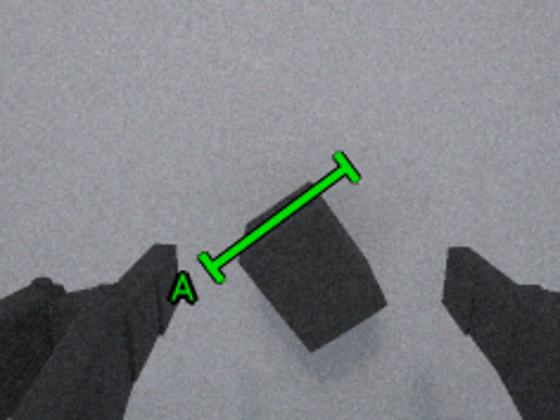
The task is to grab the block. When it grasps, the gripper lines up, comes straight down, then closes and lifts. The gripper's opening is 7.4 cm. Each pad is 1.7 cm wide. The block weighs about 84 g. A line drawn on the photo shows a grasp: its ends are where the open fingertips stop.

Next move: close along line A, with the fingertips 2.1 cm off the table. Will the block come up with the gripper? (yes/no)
yes
